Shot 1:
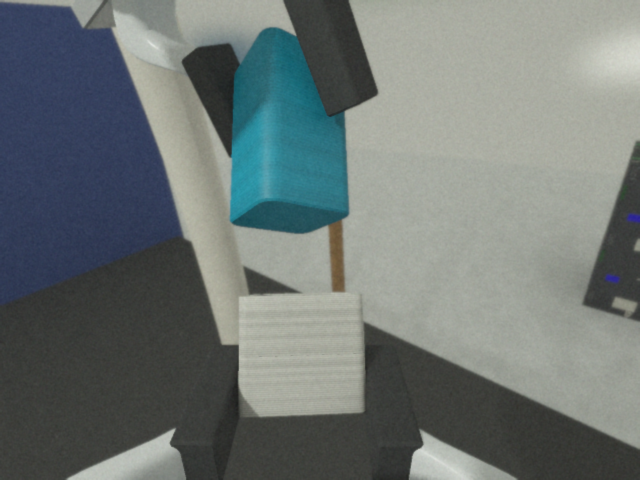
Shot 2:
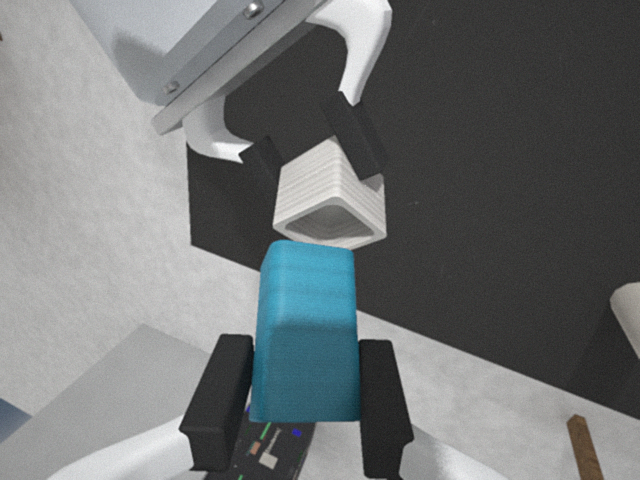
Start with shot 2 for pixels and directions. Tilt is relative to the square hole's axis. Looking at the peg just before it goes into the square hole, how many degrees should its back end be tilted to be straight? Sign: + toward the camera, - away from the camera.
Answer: +4°

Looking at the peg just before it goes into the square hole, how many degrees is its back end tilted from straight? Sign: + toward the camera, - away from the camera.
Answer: -4°

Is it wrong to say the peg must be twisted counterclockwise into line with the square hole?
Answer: Yes

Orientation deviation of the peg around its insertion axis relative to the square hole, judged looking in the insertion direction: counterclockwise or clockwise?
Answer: counterclockwise

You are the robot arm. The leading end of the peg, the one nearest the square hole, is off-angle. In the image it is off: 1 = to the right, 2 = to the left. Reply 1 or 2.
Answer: 2

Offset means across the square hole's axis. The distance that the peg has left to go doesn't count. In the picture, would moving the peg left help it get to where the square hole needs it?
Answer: No

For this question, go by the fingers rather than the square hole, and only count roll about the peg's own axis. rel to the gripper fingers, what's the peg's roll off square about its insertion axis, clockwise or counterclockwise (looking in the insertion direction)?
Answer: clockwise

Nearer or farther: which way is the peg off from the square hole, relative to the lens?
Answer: Nearer

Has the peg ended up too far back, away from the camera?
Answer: No
